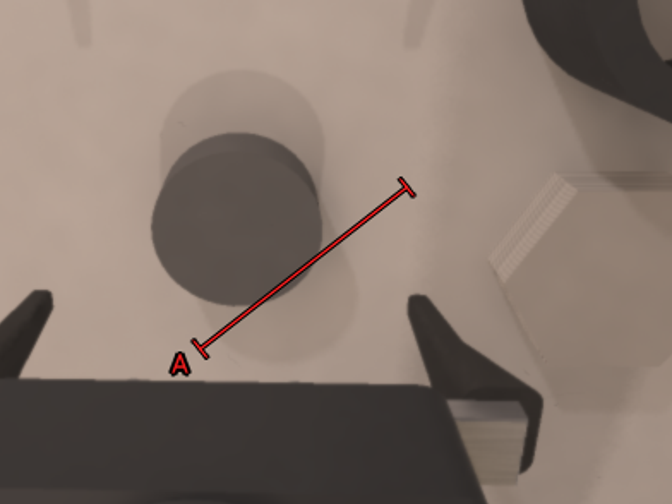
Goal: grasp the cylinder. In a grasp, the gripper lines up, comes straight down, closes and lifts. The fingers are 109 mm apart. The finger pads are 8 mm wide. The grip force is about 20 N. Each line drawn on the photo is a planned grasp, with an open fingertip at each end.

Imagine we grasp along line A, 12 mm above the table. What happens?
It slips out as the fingers close.
